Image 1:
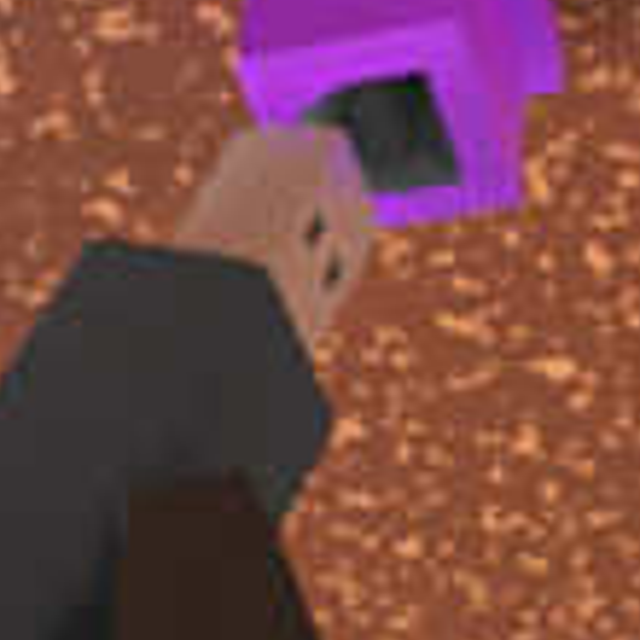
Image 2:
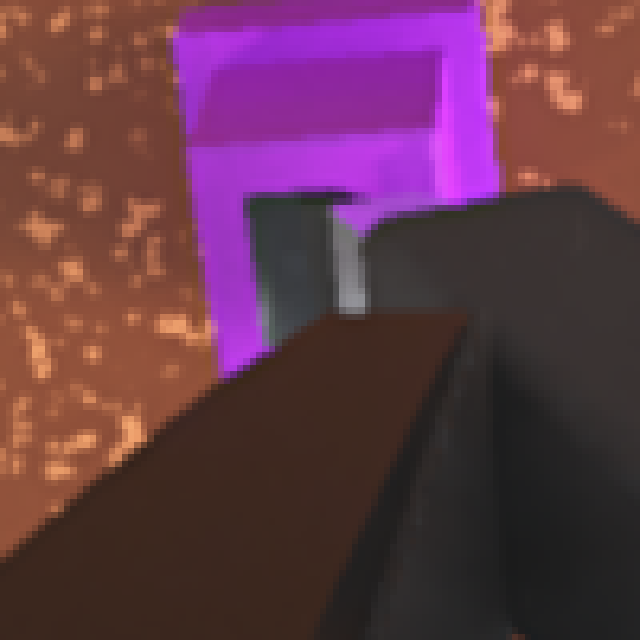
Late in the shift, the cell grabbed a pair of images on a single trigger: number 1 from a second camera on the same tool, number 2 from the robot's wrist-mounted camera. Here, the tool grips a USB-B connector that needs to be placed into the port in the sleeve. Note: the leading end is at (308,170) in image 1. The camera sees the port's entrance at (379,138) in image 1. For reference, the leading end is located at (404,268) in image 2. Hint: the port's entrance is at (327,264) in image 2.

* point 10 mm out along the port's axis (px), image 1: (366,257)
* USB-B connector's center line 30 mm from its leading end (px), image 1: (58,598)
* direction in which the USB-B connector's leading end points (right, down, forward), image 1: [0.44, -0.64, 0.63]
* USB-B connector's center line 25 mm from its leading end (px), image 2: (594,434)
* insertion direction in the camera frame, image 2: [-0.14, -0.33, 0.94]
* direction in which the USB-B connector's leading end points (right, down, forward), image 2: [-0.48, -0.20, 0.85]
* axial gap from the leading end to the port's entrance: 0.002 m
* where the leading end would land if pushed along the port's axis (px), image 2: (405,255)
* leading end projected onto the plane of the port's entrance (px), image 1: (311,152)

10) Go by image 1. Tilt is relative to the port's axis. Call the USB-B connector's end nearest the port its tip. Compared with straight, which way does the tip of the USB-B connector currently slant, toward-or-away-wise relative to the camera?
Toward the camera

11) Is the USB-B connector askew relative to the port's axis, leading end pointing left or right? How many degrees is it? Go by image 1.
right, 18 degrees

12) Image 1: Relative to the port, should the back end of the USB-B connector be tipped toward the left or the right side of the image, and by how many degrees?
Toward the right side, 18 degrees

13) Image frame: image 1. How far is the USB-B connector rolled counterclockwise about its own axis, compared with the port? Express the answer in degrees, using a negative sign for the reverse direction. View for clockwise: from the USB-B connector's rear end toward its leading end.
-2

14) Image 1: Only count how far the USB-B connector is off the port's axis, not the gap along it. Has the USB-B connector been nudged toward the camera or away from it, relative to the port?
Away from it

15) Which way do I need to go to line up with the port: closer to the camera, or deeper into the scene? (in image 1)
Closer to the camera.

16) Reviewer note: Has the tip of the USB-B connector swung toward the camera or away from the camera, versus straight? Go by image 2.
The tip has swung 9° away from the camera.
